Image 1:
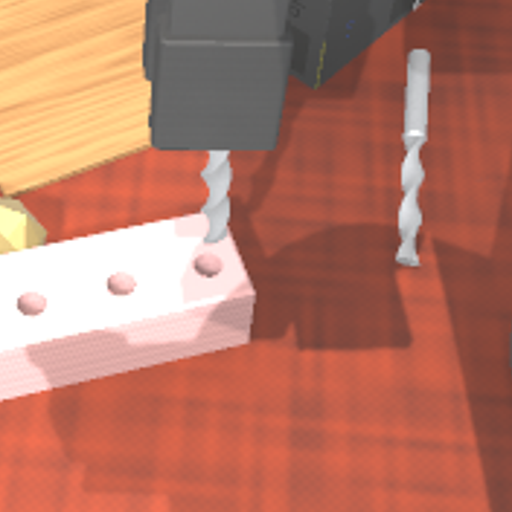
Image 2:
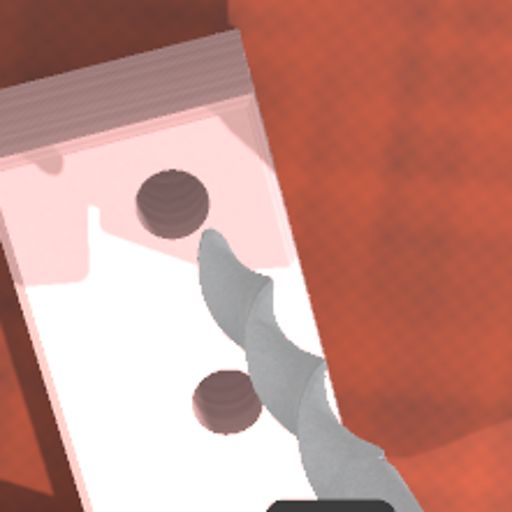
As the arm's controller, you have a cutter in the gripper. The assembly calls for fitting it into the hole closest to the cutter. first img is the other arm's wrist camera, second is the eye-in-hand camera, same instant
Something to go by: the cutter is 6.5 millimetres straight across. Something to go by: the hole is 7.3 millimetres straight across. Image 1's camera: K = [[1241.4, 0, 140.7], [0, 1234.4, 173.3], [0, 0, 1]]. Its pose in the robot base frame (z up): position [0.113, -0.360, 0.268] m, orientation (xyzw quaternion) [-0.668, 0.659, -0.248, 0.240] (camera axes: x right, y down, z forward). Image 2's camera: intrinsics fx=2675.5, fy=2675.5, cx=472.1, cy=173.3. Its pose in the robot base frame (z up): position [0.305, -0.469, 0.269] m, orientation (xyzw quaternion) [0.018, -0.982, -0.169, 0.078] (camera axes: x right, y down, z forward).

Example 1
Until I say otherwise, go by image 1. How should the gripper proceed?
Tilt the cutter's tail end 2.1 degrees to the right and 11.6 degrees further from the camera, pivoting on its leading end. Shift the cutter 1.0 mm to the left and 3.4 mm further from the camera. Then guide it straight in.
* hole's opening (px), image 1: (208, 265)
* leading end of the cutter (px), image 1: (214, 237)
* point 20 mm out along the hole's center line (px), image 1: (212, 214)
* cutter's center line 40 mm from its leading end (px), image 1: (216, 151)
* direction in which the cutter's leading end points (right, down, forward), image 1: [0.05, 0.49, 0.87]
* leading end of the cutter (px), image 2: (218, 257)
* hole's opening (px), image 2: (172, 204)
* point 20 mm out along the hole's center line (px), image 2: (181, 280)
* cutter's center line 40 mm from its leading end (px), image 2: (345, 464)
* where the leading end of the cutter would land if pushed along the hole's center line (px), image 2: (208, 199)
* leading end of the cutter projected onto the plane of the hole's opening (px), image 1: (211, 276)

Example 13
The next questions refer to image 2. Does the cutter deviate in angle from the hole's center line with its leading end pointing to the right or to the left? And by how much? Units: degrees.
left, 10.6 degrees

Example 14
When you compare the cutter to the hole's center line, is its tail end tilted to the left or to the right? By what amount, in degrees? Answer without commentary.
right, 10.6 degrees
